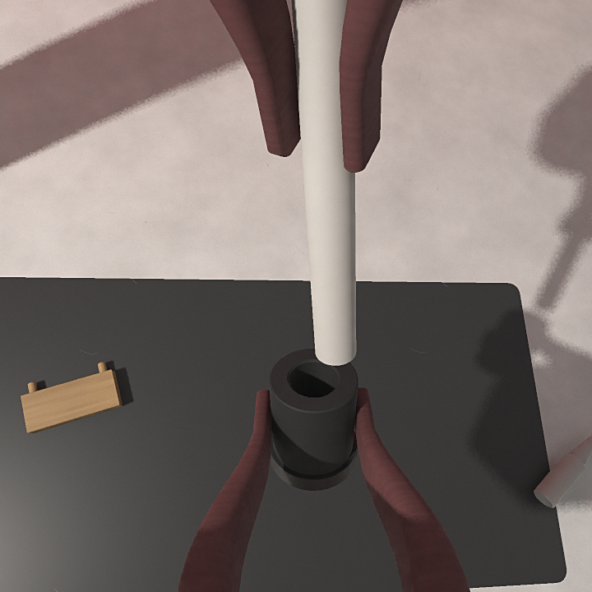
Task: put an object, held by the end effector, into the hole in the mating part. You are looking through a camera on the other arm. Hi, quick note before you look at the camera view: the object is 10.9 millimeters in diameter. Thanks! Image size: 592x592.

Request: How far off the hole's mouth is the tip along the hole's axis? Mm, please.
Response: 9.2 mm
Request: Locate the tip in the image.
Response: (335, 351)
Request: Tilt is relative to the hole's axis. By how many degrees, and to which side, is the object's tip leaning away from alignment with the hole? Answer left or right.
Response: 4 degrees, right
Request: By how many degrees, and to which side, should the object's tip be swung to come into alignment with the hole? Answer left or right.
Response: 4 degrees, left
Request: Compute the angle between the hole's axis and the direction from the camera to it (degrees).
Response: 44°
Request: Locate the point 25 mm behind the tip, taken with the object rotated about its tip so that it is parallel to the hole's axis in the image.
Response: (339, 273)
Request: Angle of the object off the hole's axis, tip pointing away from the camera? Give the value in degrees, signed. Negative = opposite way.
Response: -1
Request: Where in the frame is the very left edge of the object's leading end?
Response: (315, 351)
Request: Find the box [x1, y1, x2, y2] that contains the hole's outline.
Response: [289, 360, 338, 396]
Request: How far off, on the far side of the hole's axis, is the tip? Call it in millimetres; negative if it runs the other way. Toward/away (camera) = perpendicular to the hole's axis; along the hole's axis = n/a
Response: 1.0
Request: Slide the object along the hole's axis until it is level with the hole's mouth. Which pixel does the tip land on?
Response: (334, 375)
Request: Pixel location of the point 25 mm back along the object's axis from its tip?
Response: (332, 272)
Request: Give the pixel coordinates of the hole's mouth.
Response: (313, 377)
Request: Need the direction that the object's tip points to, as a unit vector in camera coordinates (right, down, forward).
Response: [0.07, 0.82, 0.57]
